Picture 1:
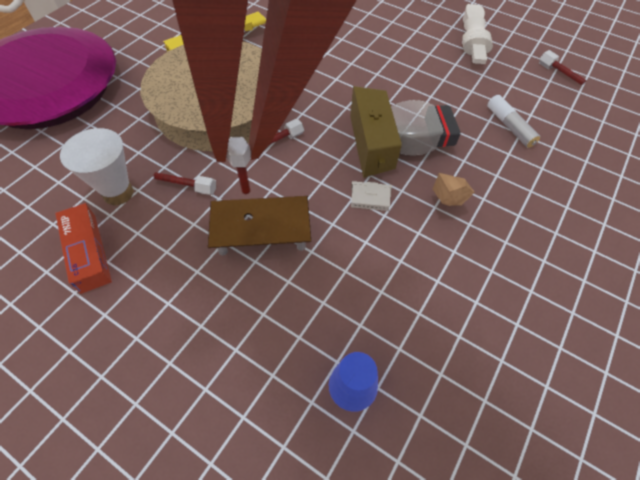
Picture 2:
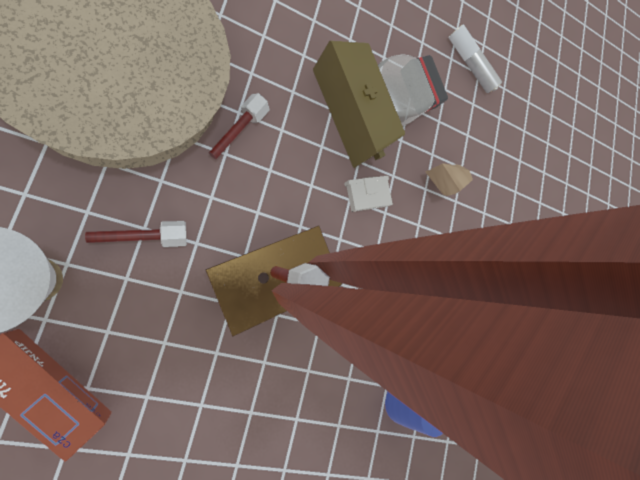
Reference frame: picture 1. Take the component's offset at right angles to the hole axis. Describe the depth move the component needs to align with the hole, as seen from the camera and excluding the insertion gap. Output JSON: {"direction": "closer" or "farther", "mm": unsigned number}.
{"direction": "closer", "mm": 1.4}

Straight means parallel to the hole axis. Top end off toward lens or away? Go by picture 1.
toward

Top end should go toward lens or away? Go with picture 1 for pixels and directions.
away

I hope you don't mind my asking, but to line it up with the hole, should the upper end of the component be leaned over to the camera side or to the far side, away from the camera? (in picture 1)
Far side

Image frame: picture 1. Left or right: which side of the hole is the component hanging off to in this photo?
right

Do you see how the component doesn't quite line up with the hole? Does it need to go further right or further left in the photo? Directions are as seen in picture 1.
It needs to go further left.

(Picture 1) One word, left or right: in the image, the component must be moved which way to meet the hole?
left
